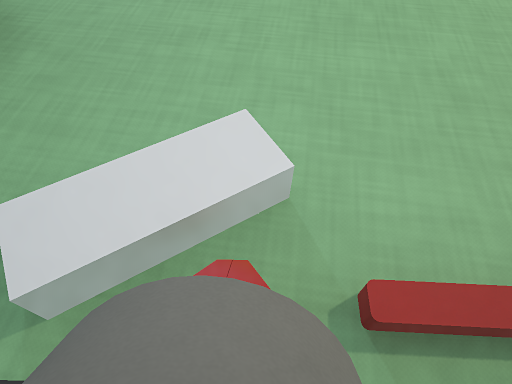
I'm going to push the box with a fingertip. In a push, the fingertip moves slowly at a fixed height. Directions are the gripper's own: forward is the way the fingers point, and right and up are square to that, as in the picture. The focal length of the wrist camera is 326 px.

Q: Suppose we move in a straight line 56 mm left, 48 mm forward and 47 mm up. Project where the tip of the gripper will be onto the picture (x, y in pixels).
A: [144, 155]

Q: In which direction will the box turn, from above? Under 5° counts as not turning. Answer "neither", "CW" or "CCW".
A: CCW
